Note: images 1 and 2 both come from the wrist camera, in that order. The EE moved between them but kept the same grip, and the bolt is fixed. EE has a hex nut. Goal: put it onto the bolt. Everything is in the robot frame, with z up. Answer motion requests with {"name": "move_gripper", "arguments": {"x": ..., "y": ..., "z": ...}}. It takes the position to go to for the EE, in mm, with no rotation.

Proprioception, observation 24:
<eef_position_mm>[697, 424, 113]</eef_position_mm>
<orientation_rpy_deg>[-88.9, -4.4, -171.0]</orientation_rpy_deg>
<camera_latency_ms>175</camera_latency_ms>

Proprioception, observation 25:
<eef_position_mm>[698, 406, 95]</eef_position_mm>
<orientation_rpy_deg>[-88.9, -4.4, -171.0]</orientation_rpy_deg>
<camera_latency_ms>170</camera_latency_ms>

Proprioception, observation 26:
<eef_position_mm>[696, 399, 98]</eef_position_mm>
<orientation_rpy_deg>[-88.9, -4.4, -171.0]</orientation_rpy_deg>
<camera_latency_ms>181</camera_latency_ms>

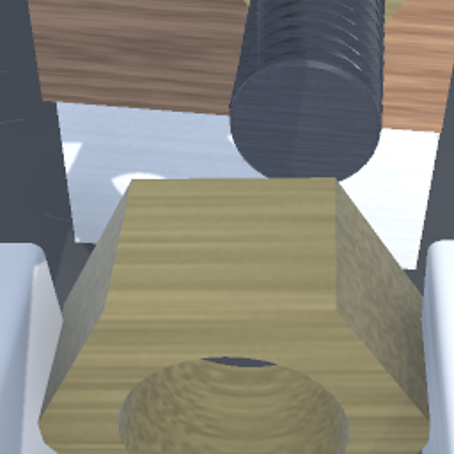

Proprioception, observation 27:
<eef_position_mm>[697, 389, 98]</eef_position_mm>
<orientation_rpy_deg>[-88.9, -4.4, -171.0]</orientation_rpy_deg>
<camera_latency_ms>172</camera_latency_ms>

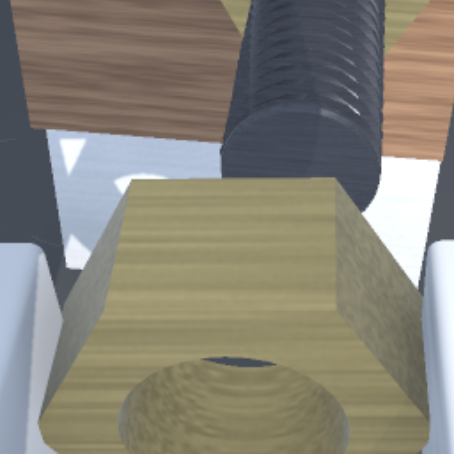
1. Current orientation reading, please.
[-88.9, -4.4, -171.0]

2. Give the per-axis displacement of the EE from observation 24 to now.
[0, -35, -15]

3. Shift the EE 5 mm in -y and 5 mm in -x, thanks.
{"name": "move_gripper", "arguments": {"x": 692, "y": 384, "z": 98}}
